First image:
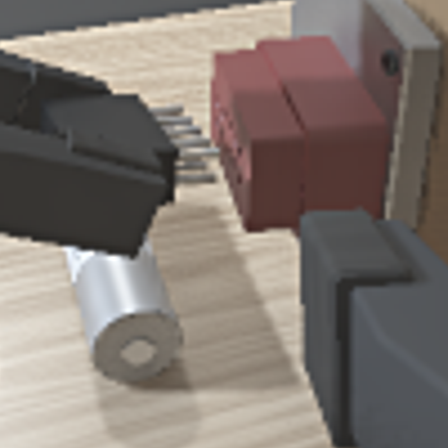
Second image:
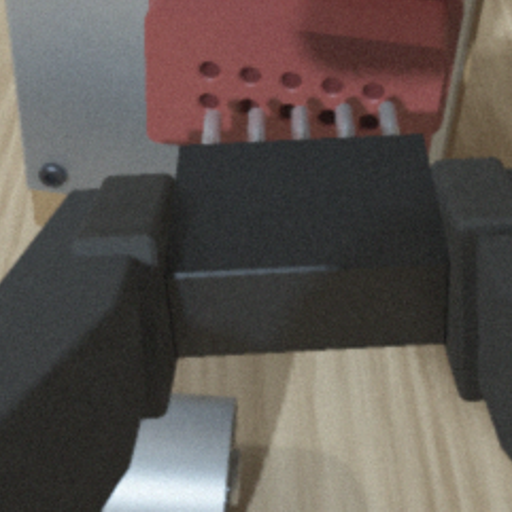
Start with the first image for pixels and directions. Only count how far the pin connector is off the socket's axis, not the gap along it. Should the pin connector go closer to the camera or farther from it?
Farther
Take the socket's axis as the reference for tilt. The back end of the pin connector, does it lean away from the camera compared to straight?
No
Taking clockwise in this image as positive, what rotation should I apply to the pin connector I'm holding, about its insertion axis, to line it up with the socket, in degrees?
+6.2°
